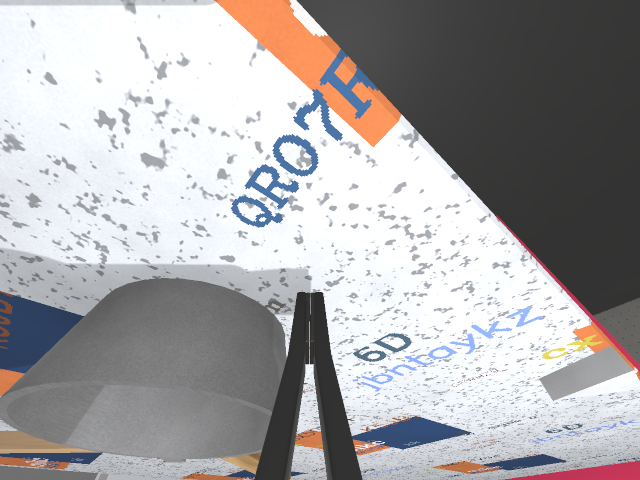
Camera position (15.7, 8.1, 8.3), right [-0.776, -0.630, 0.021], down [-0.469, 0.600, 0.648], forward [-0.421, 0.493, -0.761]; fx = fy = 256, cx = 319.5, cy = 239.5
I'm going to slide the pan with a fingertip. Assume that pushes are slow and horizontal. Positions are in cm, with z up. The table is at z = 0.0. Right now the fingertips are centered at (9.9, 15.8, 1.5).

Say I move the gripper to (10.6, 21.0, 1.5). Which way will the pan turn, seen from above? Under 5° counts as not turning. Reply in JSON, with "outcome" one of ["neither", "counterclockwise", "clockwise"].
{"outcome": "neither"}

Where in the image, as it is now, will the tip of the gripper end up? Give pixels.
(240, 346)

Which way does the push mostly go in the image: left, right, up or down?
left
